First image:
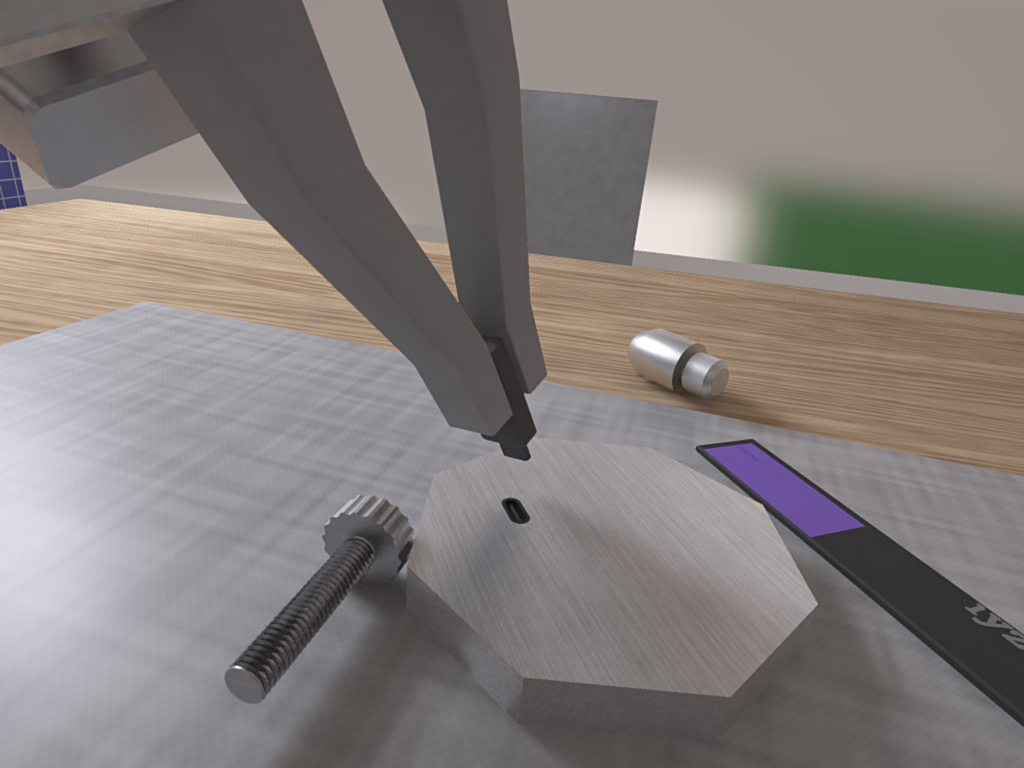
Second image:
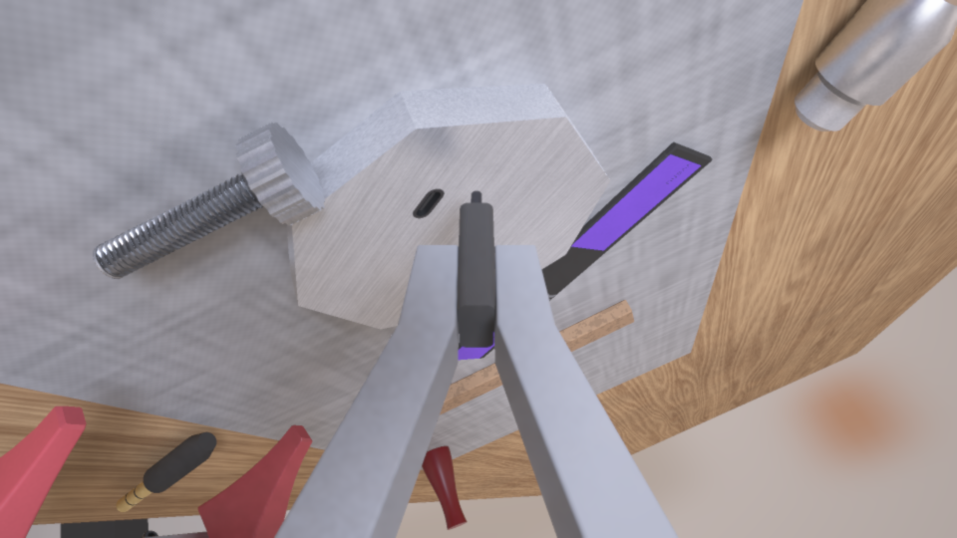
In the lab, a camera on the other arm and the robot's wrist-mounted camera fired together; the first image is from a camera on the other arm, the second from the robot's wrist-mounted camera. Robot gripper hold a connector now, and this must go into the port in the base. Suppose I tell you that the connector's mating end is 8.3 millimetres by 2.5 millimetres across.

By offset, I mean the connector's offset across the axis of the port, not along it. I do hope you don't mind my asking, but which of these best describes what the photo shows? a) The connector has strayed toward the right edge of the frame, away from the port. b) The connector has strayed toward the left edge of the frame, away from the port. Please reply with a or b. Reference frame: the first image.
b
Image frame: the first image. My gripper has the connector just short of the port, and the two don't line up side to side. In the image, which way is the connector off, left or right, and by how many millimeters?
Left, 1 mm
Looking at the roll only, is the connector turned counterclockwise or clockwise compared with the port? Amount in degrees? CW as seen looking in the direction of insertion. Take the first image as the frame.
counterclockwise, 34°
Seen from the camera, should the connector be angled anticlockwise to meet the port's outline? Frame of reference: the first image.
No
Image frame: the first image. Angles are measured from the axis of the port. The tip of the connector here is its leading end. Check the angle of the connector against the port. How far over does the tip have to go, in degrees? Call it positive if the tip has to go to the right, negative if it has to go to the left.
-20°
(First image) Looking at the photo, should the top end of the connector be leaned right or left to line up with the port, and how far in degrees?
Right, 20°
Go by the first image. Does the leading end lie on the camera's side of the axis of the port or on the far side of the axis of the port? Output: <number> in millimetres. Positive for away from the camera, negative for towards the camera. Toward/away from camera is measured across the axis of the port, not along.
11
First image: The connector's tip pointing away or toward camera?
away
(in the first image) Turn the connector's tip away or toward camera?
toward
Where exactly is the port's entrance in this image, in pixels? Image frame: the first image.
(515, 510)
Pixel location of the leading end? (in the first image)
(517, 455)
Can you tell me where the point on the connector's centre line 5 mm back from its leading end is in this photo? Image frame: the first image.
(511, 441)
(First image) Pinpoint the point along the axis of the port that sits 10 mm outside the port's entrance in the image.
(519, 475)
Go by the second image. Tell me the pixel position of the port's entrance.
(428, 203)
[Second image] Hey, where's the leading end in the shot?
(476, 204)
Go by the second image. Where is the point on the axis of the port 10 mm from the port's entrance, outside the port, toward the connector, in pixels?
(441, 236)
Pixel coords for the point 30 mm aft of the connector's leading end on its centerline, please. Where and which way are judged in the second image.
(476, 310)
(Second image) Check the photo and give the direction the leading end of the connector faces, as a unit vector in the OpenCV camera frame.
[0.00, -0.74, 0.67]
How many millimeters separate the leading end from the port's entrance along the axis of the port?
9 mm
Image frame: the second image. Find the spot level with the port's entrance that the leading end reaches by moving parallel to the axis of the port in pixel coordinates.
(463, 176)
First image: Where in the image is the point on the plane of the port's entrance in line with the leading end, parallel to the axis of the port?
(514, 484)
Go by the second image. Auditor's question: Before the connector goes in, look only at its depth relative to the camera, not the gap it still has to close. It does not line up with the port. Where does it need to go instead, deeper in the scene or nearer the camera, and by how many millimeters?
Deeper in the scene, 4 mm
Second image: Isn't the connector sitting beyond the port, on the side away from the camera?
No
